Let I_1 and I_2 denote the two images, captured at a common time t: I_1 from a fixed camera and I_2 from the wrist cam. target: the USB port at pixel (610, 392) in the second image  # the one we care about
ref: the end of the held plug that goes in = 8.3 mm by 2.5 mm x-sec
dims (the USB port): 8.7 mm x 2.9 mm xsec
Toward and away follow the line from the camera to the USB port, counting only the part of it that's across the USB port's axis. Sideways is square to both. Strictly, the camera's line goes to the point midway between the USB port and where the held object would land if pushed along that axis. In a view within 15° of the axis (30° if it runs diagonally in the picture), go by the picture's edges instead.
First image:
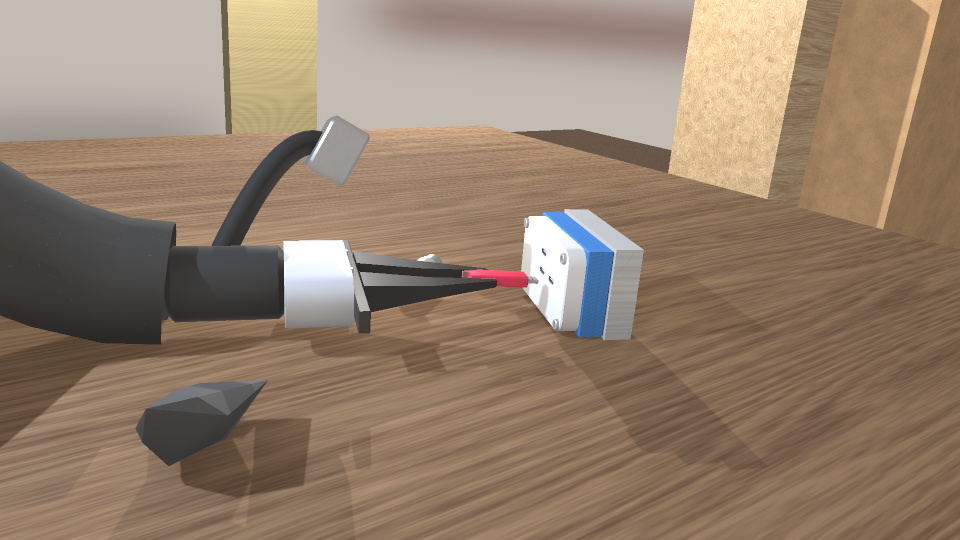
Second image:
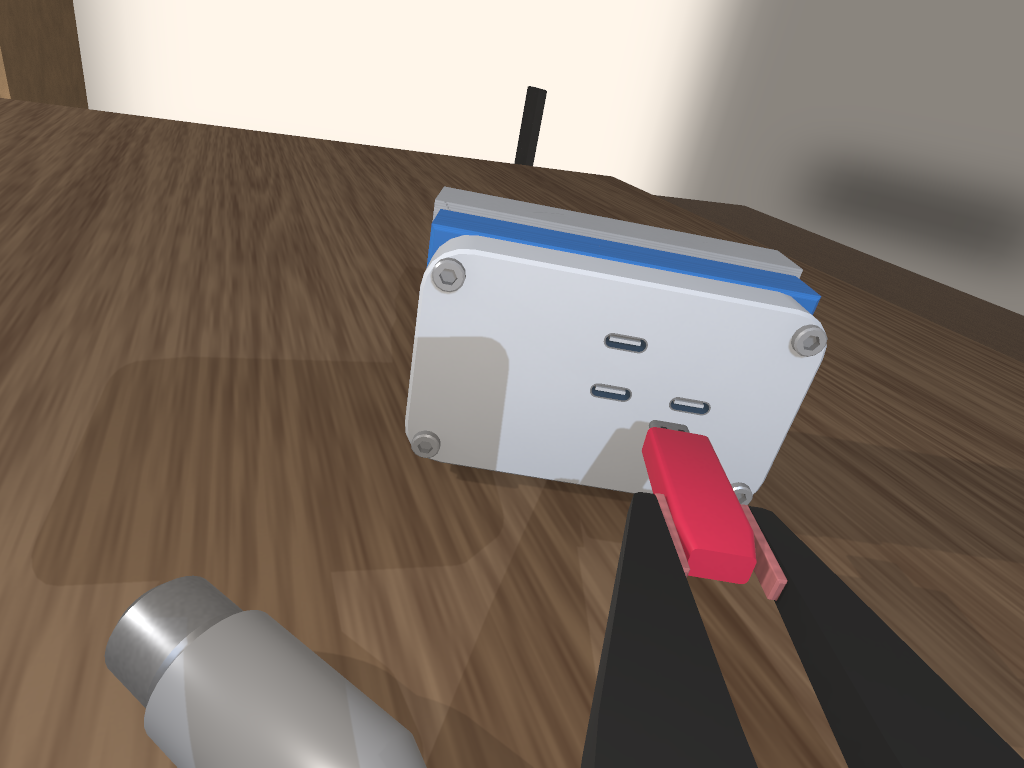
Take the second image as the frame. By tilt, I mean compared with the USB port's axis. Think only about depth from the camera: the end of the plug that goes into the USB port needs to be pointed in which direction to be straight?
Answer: Toward the camera
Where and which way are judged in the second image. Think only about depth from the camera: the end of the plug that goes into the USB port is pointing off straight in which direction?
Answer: Away from the camera
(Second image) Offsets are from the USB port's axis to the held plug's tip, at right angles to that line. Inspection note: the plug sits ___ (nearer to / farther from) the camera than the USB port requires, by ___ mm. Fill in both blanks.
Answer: Farther from, 8 mm
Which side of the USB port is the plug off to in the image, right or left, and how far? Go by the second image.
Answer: Right, 9 mm
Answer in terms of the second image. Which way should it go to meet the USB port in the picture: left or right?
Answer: Left
